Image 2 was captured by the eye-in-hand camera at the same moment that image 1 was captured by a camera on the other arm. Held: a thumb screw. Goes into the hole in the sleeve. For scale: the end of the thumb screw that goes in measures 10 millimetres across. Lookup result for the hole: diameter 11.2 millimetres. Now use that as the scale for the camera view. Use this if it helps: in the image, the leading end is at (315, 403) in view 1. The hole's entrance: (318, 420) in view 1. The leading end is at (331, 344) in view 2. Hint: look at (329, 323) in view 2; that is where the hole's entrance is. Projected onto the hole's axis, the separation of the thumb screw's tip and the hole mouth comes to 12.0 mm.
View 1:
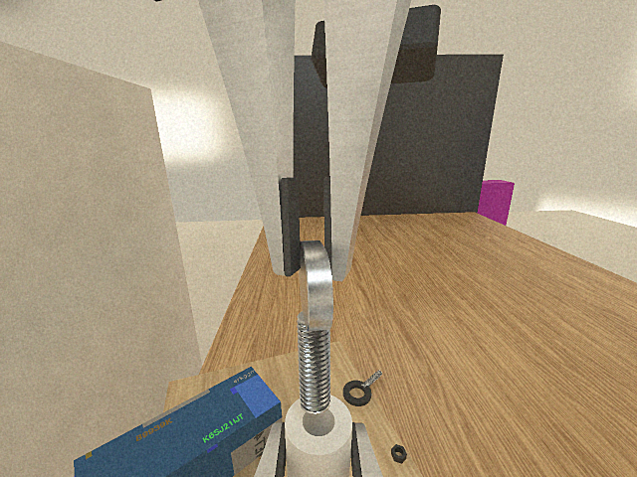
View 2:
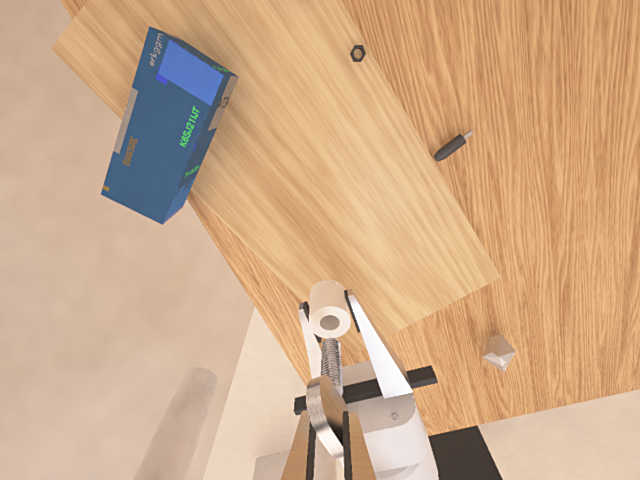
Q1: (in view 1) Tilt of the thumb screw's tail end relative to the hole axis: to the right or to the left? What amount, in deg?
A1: left, 1°
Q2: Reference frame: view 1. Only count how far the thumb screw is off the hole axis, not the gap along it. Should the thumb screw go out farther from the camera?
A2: Yes
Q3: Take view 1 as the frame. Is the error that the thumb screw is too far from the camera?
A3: No
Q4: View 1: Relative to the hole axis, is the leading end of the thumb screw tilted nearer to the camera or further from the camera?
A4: nearer
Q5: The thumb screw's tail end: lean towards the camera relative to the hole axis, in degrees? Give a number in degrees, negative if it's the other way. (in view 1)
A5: -7
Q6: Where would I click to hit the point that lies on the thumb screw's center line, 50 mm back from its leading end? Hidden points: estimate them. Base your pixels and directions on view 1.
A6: (312, 249)
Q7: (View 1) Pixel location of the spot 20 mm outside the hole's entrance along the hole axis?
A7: (318, 374)
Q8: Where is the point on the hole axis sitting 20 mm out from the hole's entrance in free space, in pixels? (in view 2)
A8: (331, 351)
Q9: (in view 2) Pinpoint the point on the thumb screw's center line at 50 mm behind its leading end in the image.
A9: (330, 439)
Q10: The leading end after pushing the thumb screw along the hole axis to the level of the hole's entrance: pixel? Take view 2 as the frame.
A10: (330, 328)
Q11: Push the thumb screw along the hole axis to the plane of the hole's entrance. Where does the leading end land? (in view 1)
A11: (315, 430)
